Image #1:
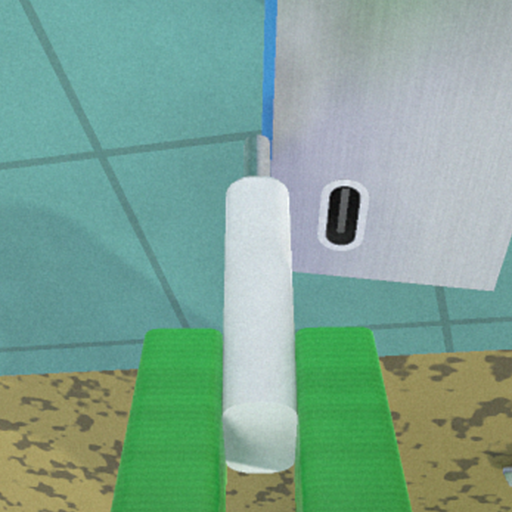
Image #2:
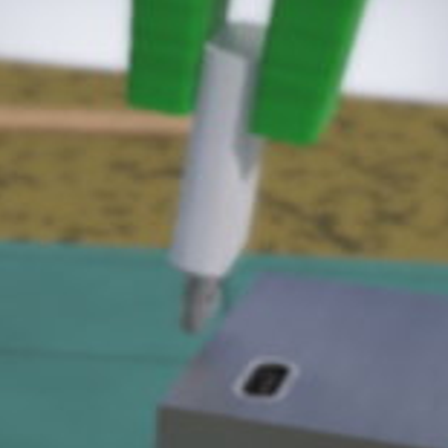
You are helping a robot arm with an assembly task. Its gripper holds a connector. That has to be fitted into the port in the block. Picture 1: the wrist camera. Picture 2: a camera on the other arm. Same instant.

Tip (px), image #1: [257, 162]
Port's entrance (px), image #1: [342, 216]
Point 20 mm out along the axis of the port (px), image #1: [333, 375]
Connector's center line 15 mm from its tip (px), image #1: [258, 289]
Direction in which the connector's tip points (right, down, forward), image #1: [0.00, -0.77, 0.64]
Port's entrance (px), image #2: [266, 379]
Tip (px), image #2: [197, 317]
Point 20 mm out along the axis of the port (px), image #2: [281, 172]
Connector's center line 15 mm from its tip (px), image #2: [221, 178]
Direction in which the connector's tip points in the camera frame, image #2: [-0.13, 0.90, 0.41]
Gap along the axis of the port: 2.1 mm
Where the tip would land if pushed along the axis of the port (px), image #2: [196, 336]
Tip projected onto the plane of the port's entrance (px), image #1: [259, 148]
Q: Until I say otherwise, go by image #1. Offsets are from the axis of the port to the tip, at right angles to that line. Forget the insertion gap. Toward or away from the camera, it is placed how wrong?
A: Too much toward the camera
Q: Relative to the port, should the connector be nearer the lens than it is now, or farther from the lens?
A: Farther
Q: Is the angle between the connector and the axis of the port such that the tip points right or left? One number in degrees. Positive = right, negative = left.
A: -7.2
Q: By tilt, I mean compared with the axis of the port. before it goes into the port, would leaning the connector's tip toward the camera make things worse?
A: yes
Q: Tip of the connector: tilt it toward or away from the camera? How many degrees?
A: Away, 5.0°
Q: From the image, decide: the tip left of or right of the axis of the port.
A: Left
